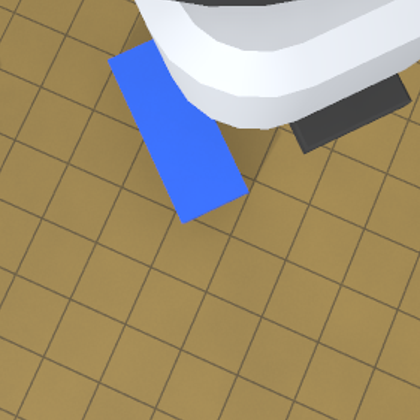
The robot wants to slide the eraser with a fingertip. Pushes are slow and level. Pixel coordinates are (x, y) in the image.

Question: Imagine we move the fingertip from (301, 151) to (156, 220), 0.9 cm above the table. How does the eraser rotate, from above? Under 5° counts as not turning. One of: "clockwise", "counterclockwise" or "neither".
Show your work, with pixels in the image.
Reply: In the image, it goes mostly left.
The center of mass is at (178, 127).
The push's line passes below the center of mass.
Pushing left, below the center of mass, turns it clockwise.
Answer: clockwise
